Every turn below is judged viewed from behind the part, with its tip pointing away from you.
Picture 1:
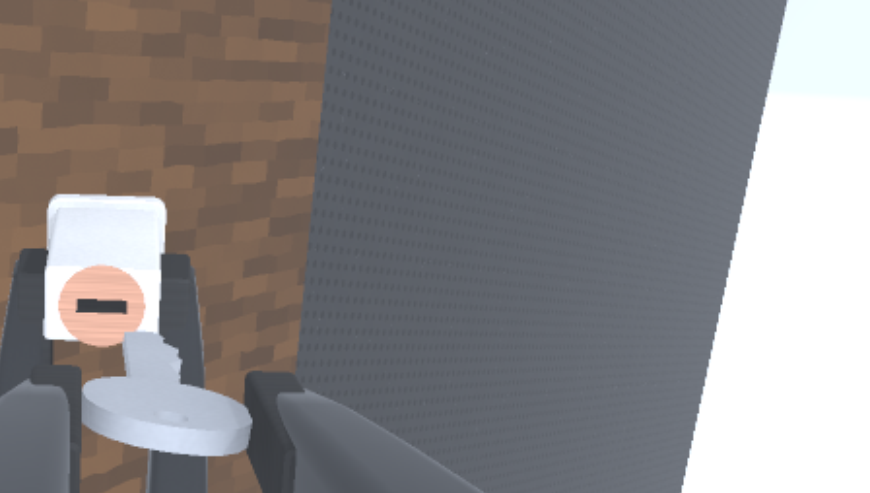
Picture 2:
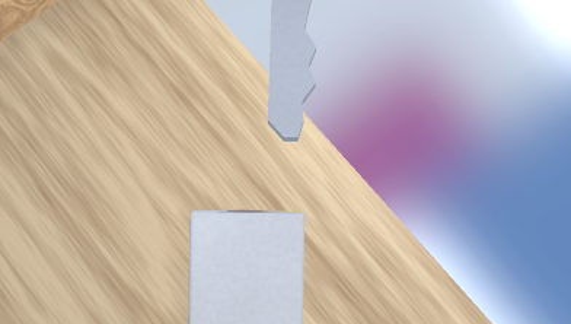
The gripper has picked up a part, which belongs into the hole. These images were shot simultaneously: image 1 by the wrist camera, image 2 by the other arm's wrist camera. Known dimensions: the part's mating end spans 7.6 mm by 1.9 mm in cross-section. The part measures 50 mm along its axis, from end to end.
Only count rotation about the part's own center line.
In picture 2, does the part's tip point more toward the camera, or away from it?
Toward
